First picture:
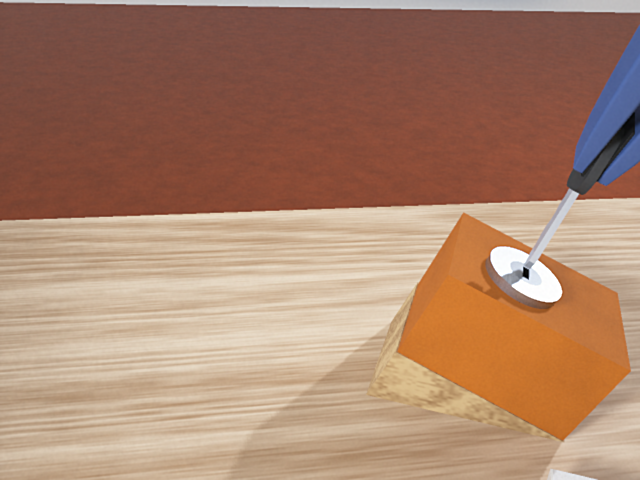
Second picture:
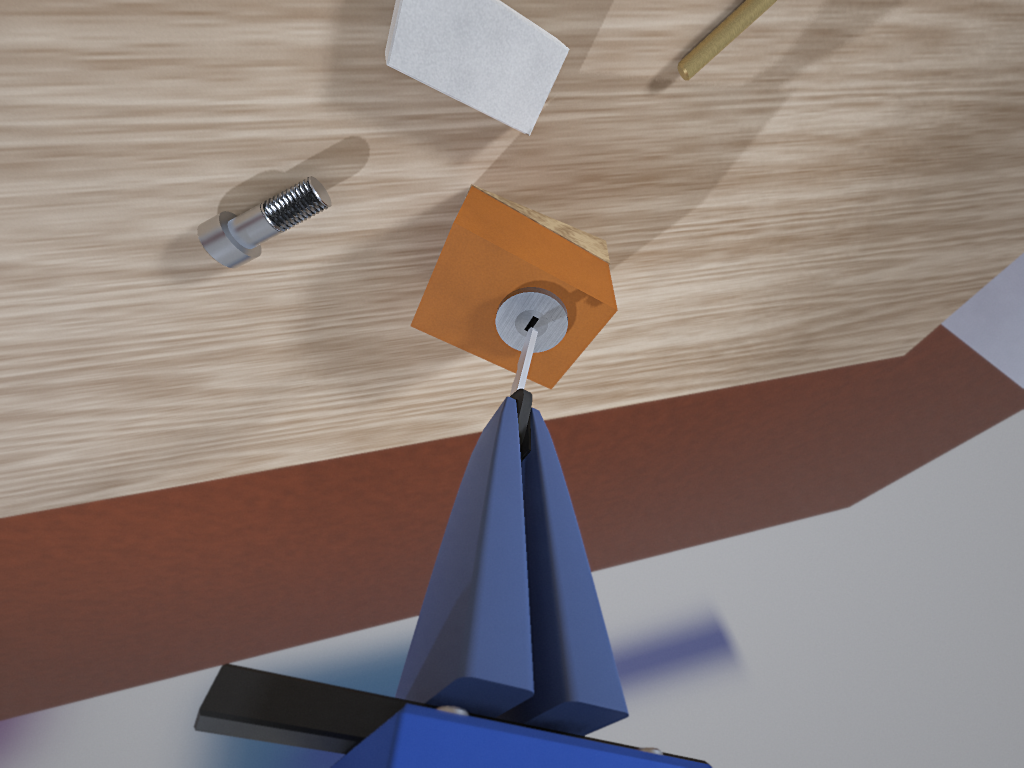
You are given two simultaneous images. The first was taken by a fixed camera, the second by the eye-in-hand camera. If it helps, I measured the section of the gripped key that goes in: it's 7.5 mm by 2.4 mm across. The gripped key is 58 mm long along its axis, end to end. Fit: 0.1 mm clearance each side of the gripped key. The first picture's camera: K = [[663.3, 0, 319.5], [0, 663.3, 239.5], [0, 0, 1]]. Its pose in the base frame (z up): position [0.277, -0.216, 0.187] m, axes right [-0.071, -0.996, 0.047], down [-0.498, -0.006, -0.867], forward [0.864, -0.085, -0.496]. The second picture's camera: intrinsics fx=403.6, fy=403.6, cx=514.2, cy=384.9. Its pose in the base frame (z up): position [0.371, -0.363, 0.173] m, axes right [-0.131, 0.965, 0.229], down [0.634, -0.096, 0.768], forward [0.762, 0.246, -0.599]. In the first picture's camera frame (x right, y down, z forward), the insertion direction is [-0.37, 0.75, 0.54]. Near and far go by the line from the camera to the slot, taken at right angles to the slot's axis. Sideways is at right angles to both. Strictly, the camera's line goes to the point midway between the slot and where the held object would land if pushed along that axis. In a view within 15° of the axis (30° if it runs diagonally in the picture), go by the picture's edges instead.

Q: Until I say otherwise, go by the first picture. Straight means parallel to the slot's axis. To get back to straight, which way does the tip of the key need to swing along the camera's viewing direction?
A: Away from the camera
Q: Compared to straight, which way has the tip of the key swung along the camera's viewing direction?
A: Toward the camera
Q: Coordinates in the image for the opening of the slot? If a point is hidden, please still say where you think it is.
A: (526, 273)
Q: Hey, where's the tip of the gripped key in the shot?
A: (526, 266)
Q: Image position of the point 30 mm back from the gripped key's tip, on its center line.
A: (570, 196)
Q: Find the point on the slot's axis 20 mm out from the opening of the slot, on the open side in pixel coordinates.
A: (556, 232)
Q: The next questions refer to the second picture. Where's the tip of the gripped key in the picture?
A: (532, 329)
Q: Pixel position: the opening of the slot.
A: (531, 324)
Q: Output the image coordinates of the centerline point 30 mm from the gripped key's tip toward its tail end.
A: (516, 391)
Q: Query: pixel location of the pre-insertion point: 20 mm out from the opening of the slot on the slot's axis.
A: (528, 354)
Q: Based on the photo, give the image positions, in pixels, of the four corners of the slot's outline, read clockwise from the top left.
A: (533, 315), (539, 318), (529, 332), (524, 329)
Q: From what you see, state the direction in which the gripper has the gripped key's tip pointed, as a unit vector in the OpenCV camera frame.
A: [0.22, -0.83, 0.51]
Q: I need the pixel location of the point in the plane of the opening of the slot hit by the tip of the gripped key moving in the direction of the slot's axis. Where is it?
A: (532, 326)
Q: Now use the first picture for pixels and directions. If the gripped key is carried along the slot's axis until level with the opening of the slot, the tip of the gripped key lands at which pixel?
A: (523, 270)
